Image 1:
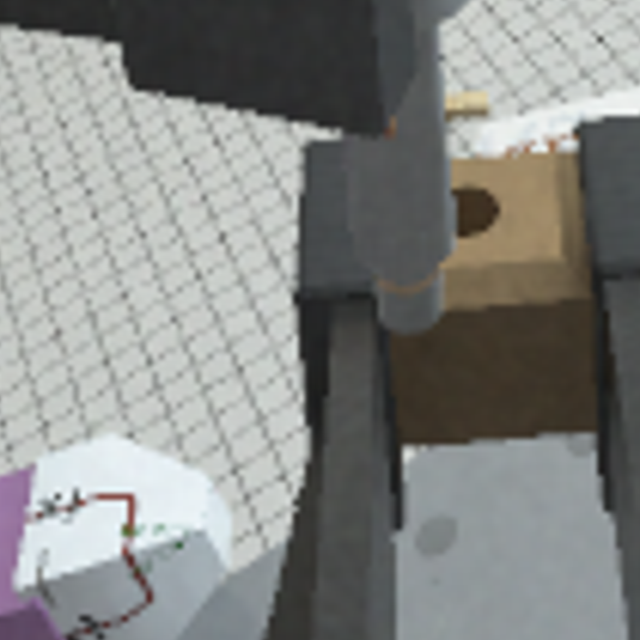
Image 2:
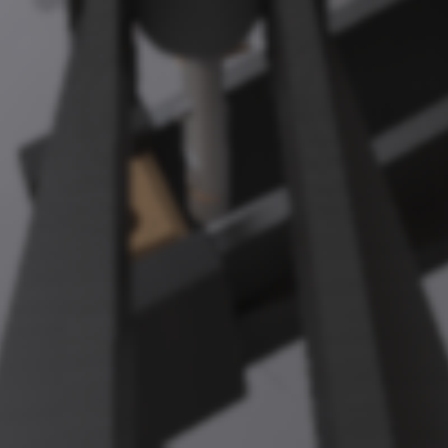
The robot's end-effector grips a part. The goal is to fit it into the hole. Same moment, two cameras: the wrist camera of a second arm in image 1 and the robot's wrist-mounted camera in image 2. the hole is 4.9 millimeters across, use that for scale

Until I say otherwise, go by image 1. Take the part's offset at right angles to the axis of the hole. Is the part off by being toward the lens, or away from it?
Toward the lens, 9.6 mm.

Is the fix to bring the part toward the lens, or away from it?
Away from the lens, 9.6 mm.

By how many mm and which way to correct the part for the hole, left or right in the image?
4.6 mm right

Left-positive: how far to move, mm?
-4.6 mm

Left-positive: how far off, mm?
4.6 mm
